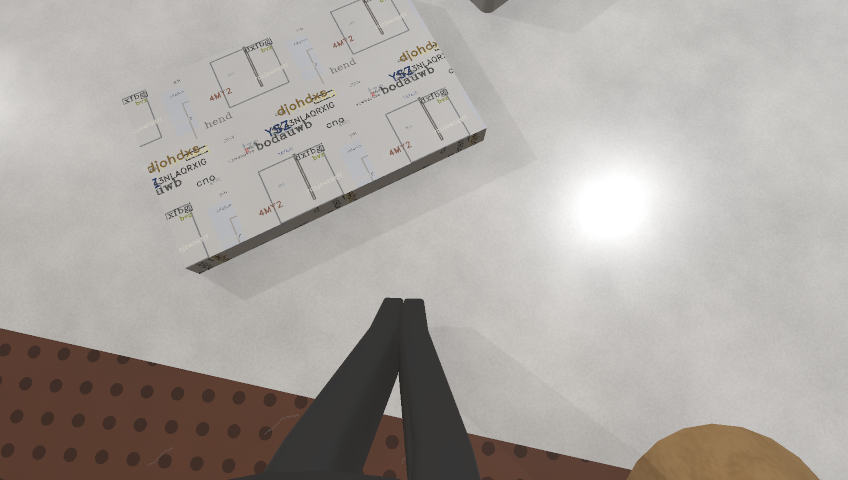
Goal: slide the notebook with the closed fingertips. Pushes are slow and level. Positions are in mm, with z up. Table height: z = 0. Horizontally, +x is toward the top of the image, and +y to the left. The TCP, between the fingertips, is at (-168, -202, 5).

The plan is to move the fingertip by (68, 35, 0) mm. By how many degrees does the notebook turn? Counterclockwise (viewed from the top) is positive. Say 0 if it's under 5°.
0

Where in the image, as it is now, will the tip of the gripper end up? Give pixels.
(322, 158)

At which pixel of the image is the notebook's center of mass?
(304, 117)

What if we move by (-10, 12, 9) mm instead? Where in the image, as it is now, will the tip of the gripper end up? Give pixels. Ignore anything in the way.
(368, 349)

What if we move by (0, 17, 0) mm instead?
(358, 321)
